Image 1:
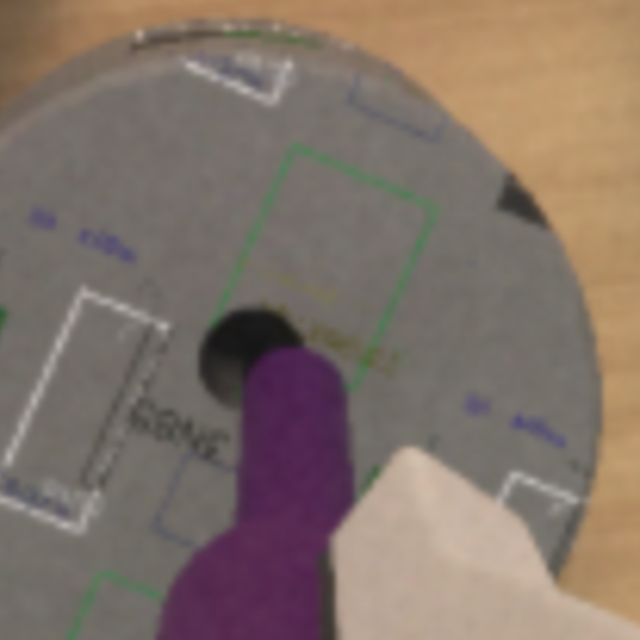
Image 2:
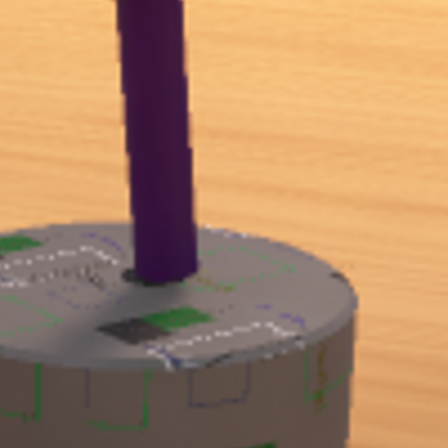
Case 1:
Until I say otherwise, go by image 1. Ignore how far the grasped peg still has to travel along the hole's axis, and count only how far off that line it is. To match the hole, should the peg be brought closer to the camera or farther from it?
Closer
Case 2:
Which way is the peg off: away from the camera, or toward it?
away
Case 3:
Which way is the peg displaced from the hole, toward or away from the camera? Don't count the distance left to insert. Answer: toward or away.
away
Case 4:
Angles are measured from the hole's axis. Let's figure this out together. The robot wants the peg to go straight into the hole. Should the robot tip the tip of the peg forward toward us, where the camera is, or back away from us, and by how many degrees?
Back away from us, 5 degrees.
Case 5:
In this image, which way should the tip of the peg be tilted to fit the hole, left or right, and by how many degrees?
Left, 4 degrees
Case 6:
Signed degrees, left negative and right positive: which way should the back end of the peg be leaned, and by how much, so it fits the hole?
+4°
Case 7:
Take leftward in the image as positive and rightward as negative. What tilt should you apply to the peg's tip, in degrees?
4°
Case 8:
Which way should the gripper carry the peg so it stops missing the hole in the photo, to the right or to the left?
It should carry it to the left.
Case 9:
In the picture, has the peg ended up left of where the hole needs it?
No
